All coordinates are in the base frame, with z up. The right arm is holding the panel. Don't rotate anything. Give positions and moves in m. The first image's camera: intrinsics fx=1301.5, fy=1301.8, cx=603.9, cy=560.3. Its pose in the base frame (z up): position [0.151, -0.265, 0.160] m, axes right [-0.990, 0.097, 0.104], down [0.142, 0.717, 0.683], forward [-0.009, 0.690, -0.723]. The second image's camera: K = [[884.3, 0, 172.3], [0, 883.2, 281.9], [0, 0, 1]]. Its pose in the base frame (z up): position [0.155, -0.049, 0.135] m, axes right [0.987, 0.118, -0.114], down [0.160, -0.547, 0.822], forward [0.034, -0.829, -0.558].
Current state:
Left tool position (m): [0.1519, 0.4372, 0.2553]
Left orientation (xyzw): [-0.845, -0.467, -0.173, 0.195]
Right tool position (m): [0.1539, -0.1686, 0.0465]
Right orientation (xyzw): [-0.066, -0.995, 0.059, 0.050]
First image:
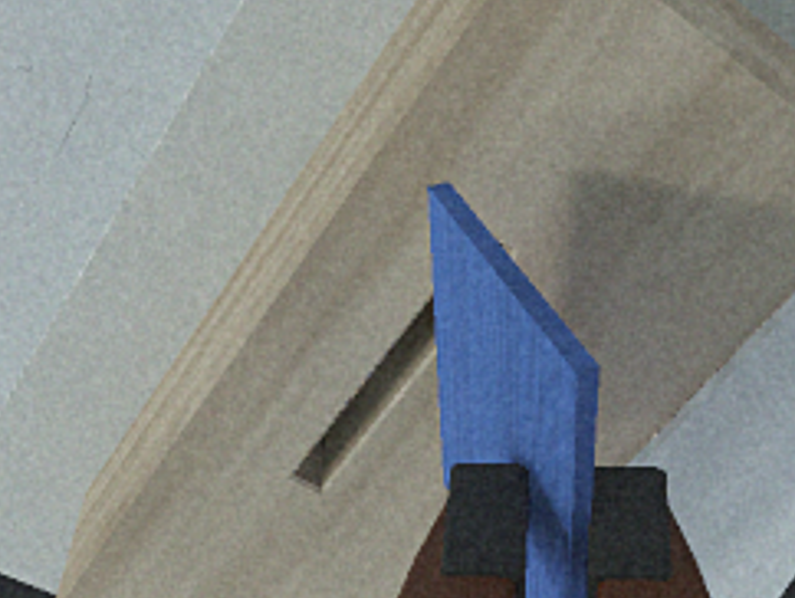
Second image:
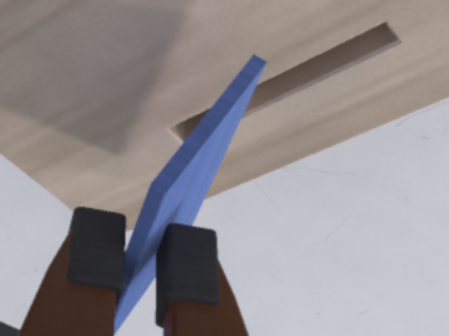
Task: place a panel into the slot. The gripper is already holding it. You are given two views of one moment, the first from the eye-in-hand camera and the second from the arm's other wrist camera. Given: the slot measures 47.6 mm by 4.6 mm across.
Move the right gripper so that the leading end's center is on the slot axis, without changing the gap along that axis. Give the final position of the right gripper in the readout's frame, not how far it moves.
[0.1621, -0.1598, 0.0465]
